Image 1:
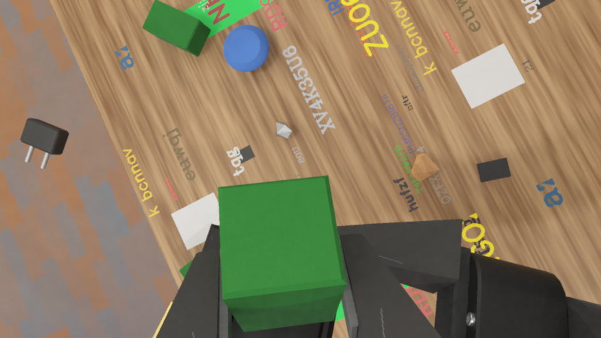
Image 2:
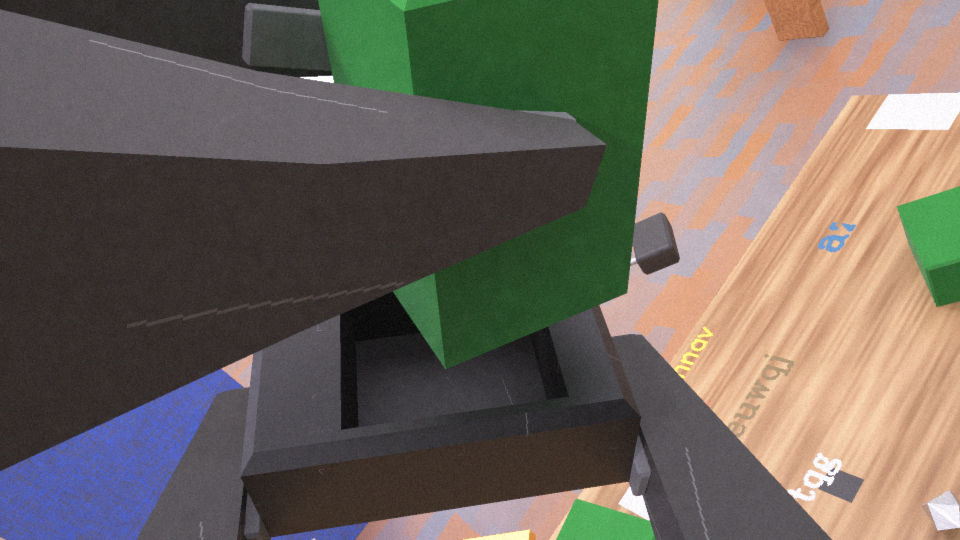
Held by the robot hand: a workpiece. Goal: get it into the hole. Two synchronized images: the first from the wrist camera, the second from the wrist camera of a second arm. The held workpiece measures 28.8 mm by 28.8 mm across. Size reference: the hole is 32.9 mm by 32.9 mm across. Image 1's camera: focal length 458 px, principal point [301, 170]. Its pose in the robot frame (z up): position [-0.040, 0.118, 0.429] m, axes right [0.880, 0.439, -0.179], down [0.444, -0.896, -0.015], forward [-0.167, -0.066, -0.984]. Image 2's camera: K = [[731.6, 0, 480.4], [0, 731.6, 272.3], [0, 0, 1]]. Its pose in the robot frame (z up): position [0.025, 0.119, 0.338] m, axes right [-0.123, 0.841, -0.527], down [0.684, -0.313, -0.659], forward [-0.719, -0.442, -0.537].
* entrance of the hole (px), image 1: [278, 311]
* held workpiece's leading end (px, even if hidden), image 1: [284, 282]
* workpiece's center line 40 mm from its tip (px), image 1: [280, 243]
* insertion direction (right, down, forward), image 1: [-0.06, 0.46, 0.89]
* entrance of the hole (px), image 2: [443, 329]
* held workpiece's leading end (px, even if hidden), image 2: [490, 277]
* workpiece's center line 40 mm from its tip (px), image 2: [476, 14]
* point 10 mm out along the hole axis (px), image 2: [438, 284]
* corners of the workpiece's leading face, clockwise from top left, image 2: [376, 259], [522, 208], [614, 297], [450, 366]
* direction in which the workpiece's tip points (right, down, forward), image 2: [0.05, 0.77, 0.64]
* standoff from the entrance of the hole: 1.0 cm
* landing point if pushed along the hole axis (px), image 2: [492, 322]
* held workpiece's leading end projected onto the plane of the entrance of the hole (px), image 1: [283, 289]
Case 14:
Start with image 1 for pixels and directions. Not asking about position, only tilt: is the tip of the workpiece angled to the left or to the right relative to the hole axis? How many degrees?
right, 3.3 degrees
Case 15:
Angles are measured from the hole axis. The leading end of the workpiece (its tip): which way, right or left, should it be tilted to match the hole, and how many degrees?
Left, 3.3°
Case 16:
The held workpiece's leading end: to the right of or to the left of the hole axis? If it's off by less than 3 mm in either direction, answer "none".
none
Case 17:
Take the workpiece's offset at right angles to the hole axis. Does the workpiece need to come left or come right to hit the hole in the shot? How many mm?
Left, 2 mm
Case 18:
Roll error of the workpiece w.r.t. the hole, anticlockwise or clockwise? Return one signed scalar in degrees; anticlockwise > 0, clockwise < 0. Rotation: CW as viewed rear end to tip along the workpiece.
19.6
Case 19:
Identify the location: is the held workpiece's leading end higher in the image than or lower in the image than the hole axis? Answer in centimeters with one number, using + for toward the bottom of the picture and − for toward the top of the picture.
-0.8
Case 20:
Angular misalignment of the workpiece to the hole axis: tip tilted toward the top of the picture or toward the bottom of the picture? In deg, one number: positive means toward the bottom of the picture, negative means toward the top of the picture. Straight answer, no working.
0.8
